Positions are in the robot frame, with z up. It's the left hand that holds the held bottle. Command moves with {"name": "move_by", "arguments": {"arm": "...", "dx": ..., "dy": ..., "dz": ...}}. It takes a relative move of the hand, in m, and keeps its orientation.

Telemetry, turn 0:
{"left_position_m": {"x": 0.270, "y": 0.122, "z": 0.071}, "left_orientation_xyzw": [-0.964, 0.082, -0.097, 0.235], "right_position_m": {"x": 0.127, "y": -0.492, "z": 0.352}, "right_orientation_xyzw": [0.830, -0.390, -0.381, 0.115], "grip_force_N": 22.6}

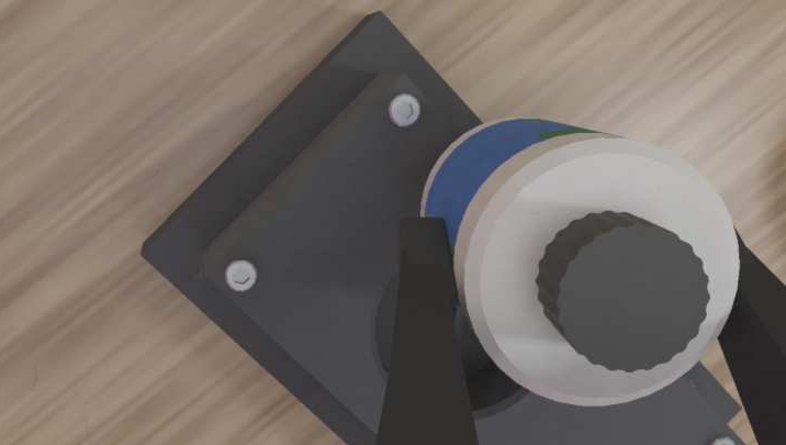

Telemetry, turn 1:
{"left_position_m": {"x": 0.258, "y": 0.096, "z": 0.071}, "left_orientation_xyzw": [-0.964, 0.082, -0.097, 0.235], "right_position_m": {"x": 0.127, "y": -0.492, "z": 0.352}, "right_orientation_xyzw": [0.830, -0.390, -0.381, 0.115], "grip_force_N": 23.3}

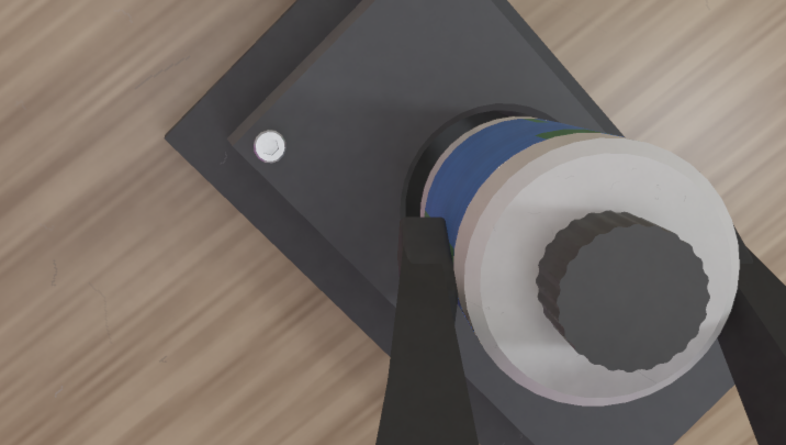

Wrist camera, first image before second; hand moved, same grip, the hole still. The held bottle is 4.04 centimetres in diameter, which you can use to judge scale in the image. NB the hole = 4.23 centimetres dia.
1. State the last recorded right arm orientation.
[0.830, -0.390, -0.381, 0.115]
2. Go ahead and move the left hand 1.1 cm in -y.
{"name": "move_by", "arguments": {"arm": "left", "dx": 0.000, "dy": -0.011, "dz": 0.000}}
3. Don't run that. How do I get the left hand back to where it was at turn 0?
{"name": "move_by", "arguments": {"arm": "left", "dx": 0.012, "dy": 0.026, "dz": 0.000}}
